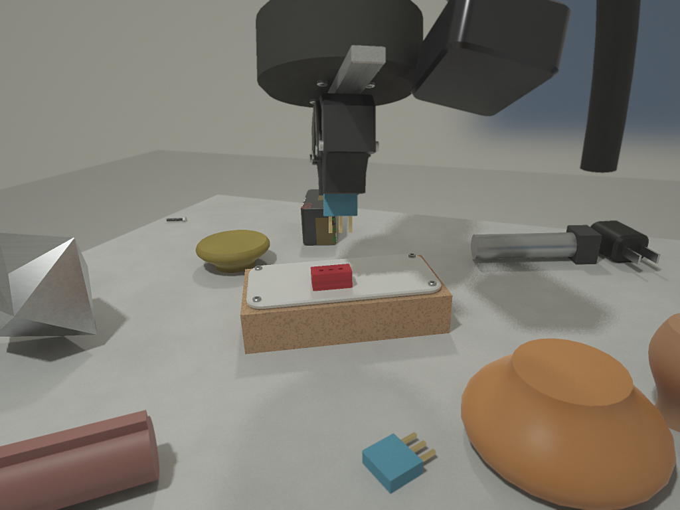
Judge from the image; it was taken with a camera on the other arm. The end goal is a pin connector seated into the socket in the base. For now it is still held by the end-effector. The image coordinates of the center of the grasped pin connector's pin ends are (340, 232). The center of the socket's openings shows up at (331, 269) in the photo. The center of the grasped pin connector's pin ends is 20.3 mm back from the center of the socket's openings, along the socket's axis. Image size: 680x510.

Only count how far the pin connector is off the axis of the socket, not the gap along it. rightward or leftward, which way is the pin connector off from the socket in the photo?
rightward
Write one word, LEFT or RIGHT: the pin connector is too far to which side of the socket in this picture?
RIGHT
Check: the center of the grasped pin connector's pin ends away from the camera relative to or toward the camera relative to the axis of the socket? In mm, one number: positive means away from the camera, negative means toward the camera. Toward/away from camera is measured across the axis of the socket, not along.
-1.0
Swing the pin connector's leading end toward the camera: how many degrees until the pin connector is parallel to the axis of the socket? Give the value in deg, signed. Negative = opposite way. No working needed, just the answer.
-18
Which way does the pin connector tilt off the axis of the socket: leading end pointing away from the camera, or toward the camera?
toward
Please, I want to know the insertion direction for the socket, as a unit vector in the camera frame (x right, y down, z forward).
[0.03, 0.92, 0.39]
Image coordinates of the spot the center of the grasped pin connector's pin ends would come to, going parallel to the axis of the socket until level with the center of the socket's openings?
(341, 269)
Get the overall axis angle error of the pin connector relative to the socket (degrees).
18 deg
